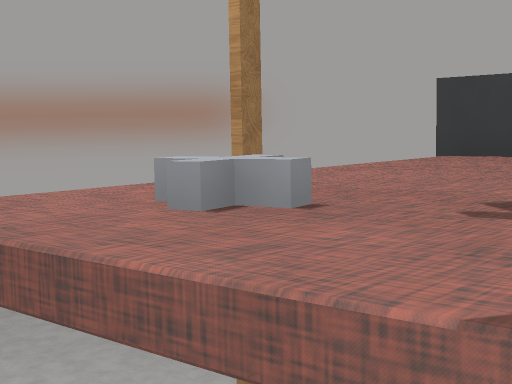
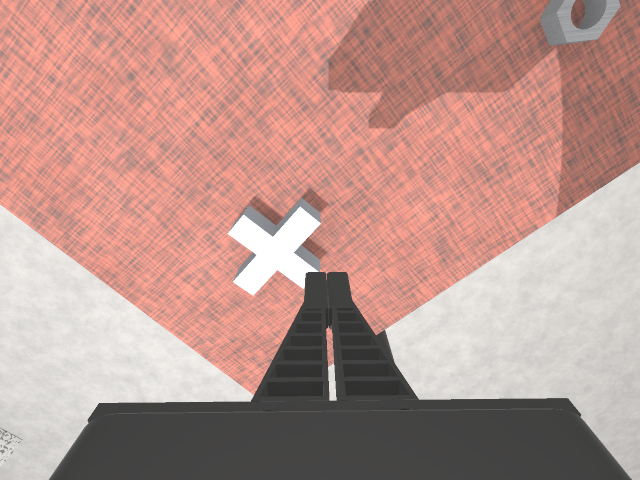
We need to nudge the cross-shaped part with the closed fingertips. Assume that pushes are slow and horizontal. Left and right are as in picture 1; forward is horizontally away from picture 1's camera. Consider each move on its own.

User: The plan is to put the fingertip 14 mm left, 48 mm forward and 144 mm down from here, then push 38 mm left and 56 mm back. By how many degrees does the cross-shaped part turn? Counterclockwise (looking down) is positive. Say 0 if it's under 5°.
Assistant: -49

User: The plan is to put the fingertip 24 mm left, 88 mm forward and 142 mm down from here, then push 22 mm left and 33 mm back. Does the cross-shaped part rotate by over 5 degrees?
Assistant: No

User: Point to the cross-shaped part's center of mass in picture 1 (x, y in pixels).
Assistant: (229, 180)

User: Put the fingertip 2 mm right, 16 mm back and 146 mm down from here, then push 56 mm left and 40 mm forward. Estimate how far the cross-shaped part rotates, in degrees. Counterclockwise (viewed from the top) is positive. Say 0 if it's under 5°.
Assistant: -6

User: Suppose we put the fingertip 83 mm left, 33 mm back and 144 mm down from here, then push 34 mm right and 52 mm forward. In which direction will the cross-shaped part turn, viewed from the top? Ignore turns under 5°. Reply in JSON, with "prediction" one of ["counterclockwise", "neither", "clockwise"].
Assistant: {"prediction": "counterclockwise"}

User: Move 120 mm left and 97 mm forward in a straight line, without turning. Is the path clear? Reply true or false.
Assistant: true

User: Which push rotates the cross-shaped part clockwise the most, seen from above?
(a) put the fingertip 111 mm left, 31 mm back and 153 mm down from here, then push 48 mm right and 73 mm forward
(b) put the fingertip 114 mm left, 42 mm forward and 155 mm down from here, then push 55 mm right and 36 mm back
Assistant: (a)

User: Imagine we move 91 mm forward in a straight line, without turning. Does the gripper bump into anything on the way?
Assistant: No.

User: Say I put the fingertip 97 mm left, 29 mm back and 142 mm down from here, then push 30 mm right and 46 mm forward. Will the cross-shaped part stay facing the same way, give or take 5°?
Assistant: Yes.

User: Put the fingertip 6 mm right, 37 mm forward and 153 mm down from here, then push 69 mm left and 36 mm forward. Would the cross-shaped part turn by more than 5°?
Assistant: Yes.

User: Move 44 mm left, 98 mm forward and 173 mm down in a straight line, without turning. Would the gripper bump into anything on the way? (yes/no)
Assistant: yes

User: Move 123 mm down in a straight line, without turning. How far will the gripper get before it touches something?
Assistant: All the way

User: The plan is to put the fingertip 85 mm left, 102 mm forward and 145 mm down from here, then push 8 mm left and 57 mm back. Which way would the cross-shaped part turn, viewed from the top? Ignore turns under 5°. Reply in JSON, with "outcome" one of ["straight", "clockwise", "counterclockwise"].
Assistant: {"outcome": "counterclockwise"}

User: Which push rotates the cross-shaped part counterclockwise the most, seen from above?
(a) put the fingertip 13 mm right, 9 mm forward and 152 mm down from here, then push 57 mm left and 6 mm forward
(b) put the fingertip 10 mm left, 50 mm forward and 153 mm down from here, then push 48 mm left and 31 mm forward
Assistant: (b)

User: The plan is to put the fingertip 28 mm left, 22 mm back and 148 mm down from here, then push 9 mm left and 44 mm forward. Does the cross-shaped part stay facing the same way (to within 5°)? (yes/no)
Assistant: no
